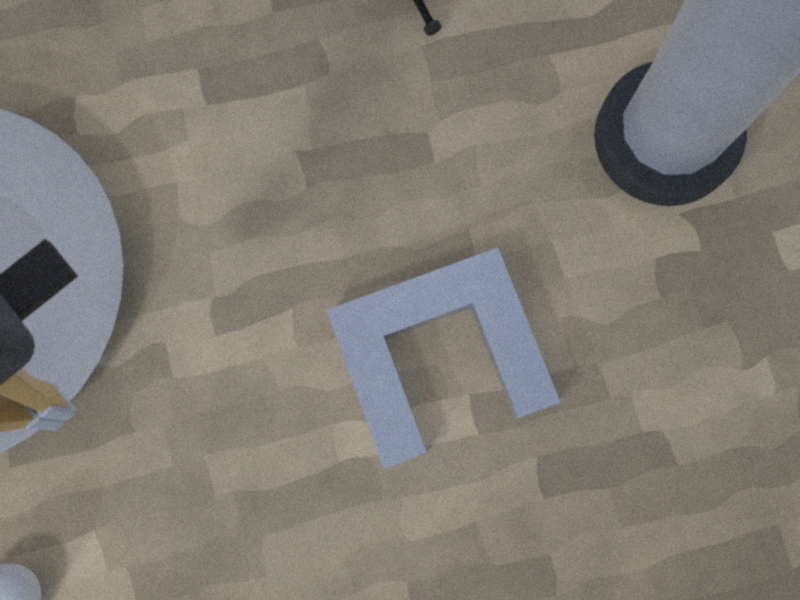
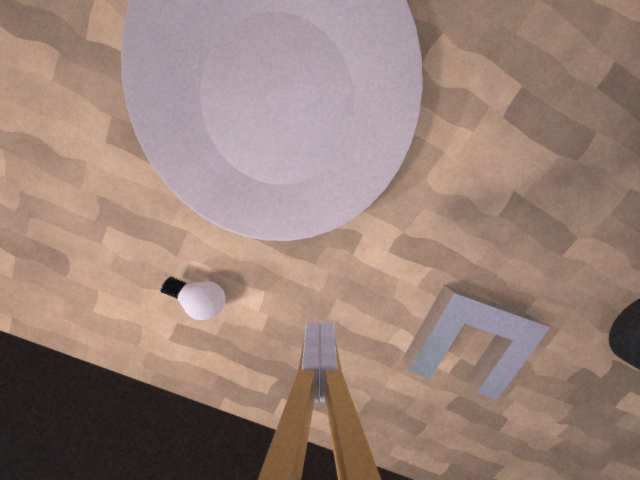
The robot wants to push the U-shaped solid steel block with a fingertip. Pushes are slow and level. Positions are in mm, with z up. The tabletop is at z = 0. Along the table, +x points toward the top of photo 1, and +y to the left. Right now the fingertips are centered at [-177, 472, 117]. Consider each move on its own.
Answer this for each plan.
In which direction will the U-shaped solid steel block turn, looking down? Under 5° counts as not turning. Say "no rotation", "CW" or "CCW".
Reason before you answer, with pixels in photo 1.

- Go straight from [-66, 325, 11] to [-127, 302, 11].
Center of mass: [436, 344]
Path: [380, 232] to [418, 332]
Looking along the push, its line passes 7 mm right of the center of mass.
Pushing on the right turns it counterclockwise.
Answer: CCW

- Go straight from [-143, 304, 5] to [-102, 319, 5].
Center of mass: [436, 344]
Path: [414, 360] to [389, 292]
Looking along the push, its line passes 15 mm left of the center of mass.
Pushing on the left turns it clockwise.
Answer: CW

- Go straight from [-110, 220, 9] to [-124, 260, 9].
Center of mass: [436, 344]
Path: [554, 303] to [489, 328]
Looking along the push, its line passes 1 mm left of the center of mass.
That leaves almost no lever to turn it.
Answer: no rotation

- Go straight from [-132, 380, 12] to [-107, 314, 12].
Center of mass: [436, 344]
Path: [286, 340] to [397, 299]
Looking along the push, its line passes 33 mm left of the center of mass.
Pushing on the left turns it clockwise.
Answer: CW

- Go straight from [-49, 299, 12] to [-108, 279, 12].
Center of mass: [436, 344]
Path: [423, 205] to [457, 300]
Looking along the push, its line passes 20 mm left of the center of mass.
Pushing on the left turns it clockwise.
Answer: CW

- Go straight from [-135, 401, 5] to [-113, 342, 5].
Center of mass: [436, 344]
Path: [254, 347] to [352, 310]
Looking along the push, its line passes 38 mm left of the center of mass.
Pushing on the left turns it clockwise.
Answer: CW
